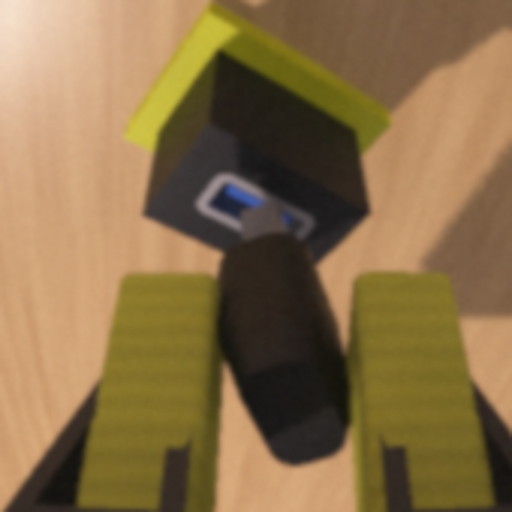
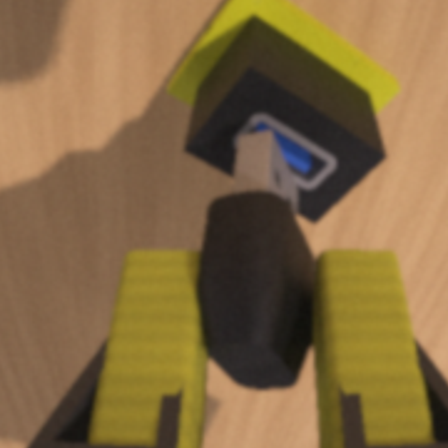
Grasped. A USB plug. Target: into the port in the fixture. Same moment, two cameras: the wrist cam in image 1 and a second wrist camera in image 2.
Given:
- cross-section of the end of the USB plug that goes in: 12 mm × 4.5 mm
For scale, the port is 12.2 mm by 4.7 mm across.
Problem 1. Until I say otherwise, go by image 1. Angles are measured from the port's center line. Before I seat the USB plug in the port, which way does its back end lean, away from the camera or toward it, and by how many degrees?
Toward the camera, by 11.7 degrees.
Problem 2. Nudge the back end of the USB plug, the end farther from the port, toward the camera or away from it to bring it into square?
Away from it
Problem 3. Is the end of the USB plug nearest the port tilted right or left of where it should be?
left
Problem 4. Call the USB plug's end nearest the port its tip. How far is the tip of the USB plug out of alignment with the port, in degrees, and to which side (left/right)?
2.5 degrees, left
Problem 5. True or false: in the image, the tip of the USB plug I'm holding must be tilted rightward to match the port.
True
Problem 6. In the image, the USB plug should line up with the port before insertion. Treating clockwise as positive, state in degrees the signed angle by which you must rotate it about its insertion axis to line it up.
-35.8°
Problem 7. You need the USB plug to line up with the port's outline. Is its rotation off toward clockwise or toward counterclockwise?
It's off toward clockwise.
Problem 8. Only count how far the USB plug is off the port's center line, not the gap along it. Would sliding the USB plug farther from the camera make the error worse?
Yes
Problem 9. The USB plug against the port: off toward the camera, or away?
away
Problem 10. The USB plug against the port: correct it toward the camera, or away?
toward the camera
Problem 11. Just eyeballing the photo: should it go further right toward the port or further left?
It should go further left.
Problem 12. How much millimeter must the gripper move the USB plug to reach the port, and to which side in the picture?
2 mm to the left
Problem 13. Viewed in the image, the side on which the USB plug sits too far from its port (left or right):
Right
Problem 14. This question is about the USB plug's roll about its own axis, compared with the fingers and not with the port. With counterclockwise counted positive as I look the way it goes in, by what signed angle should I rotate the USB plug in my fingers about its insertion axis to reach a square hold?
-19.1°
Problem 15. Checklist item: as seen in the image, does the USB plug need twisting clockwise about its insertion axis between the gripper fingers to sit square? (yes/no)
Yes
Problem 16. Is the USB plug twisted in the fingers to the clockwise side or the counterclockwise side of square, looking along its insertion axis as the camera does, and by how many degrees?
the counterclockwise side, 19.1 degrees
